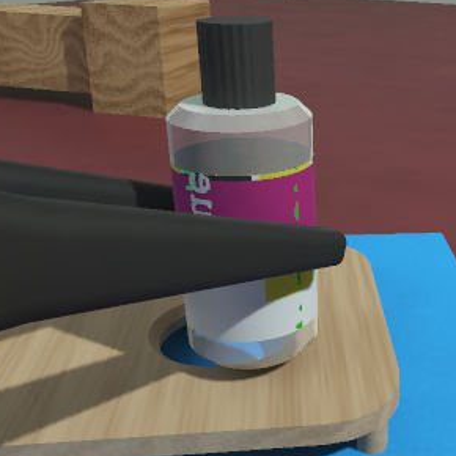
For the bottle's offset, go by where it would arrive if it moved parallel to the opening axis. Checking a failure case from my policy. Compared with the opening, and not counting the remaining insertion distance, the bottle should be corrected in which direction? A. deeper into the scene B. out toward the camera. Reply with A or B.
A
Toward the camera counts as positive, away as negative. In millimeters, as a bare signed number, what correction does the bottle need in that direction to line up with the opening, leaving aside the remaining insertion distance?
-10.3
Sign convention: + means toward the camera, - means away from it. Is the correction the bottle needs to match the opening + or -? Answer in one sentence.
The correction is -.
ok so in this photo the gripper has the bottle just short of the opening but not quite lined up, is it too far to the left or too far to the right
too far to the right
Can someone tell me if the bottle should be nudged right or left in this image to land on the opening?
It should be nudged left.
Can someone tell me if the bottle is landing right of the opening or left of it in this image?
It's landing right of it.
